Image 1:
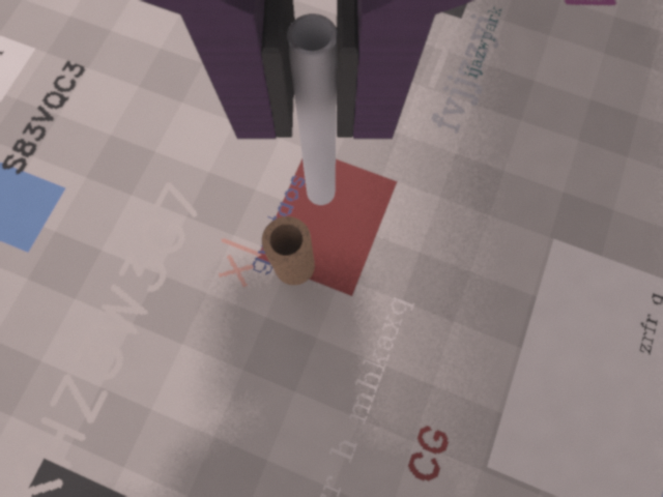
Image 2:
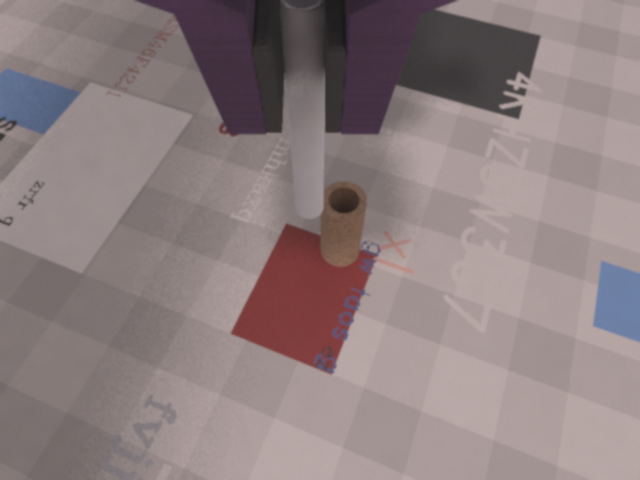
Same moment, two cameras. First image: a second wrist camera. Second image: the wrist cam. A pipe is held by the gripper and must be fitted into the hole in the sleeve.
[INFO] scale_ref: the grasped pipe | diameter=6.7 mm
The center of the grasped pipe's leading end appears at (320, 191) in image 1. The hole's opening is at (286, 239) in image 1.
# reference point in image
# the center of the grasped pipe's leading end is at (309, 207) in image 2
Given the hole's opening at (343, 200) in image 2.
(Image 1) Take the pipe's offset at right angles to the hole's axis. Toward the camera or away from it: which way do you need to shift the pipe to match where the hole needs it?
Toward
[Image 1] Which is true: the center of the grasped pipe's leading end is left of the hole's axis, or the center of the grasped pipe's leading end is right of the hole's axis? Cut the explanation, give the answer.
Right
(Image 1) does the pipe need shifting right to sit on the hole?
no
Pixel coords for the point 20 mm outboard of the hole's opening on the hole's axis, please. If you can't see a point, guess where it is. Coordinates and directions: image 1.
(278, 214)
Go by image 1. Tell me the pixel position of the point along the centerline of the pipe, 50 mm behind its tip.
(313, 60)
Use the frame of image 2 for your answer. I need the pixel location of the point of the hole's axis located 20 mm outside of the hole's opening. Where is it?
(347, 153)
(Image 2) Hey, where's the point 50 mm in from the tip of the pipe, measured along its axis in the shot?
(303, 30)
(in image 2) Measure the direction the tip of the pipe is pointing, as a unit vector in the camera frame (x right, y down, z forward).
[0.00, 0.48, 0.88]
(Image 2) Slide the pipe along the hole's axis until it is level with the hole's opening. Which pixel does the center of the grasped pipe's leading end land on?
(310, 228)
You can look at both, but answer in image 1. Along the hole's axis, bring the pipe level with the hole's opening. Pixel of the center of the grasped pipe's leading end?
(321, 206)
